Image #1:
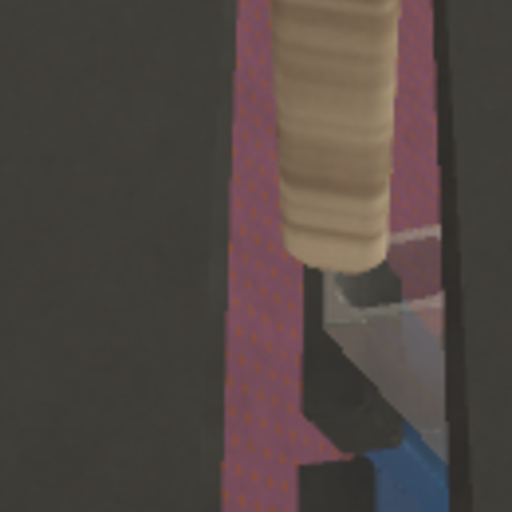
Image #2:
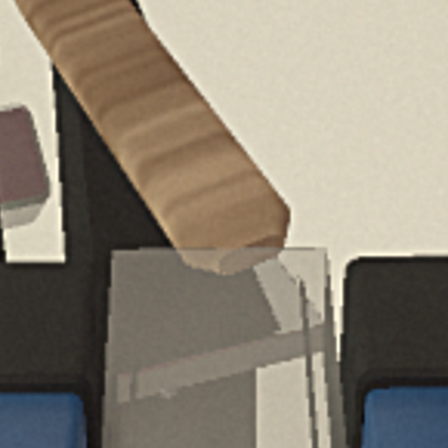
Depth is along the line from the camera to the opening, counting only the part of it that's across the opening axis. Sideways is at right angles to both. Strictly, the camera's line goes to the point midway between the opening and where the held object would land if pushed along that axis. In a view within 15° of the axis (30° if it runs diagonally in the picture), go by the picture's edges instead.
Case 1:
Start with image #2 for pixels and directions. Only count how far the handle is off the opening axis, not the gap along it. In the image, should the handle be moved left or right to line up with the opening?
Left

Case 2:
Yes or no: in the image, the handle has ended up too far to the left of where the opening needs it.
No

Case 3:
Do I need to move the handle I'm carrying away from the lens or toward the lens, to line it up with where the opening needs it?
I need to move it toward the lens.

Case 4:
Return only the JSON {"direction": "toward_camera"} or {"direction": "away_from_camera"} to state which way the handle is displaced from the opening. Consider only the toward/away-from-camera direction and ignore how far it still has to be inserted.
{"direction": "away_from_camera"}

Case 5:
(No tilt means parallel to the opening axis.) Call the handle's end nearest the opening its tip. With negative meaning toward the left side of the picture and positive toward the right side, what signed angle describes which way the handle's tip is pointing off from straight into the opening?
+21°
